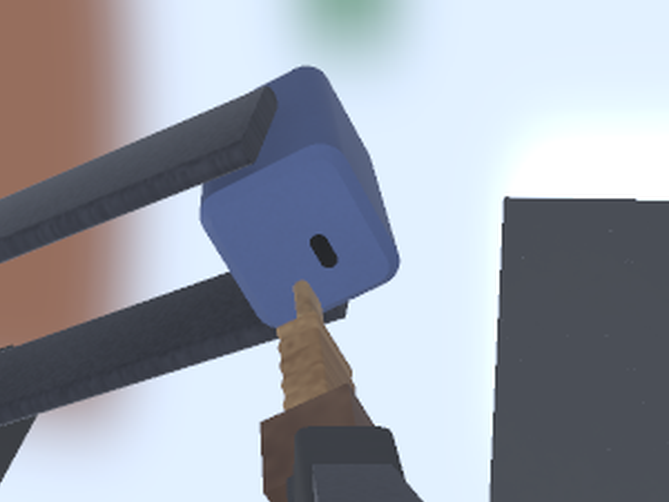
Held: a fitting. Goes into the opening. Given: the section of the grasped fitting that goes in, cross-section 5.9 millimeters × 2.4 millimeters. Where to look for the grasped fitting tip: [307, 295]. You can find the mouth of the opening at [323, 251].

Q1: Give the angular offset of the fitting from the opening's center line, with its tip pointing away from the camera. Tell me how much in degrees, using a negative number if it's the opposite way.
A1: -3
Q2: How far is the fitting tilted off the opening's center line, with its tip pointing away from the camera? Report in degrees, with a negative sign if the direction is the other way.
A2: -3
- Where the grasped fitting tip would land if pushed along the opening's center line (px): [303, 257]
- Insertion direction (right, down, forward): [0.02, -0.34, 0.94]
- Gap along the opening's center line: 11.5 mm
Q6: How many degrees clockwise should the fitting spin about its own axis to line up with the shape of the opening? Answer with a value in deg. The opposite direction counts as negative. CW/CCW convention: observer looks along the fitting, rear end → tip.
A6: 0
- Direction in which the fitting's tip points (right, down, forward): [0.00, -0.39, 0.92]
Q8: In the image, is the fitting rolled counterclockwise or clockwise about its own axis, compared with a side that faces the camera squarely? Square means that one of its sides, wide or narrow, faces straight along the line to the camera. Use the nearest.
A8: Counterclockwise
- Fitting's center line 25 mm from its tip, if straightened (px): [318, 399]
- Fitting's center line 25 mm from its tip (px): [322, 407]
